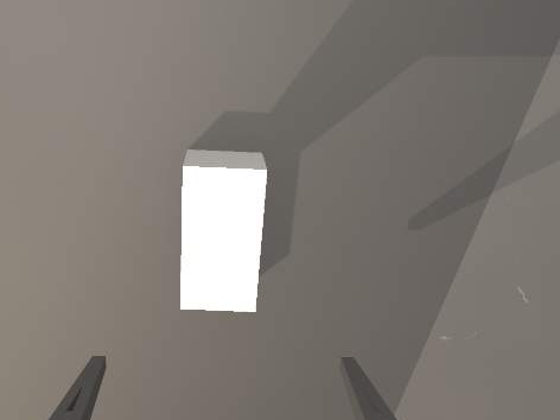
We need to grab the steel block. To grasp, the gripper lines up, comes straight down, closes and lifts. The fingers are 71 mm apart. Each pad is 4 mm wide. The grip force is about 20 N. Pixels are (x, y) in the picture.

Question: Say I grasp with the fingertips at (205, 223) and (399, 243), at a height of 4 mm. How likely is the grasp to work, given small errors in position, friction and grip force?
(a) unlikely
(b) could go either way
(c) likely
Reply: a
